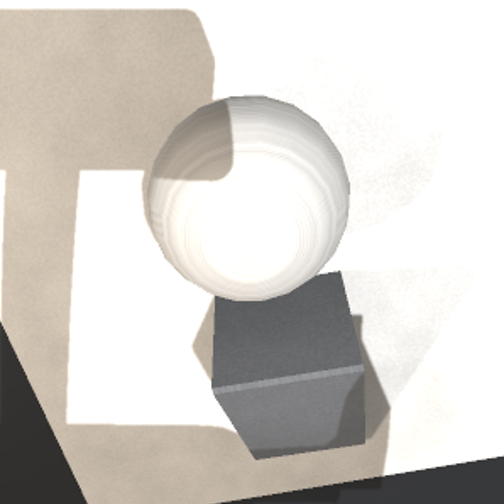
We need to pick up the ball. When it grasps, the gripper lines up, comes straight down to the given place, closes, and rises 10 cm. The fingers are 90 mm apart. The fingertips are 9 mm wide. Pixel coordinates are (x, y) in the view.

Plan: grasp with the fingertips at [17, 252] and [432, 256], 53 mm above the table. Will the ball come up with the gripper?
No.
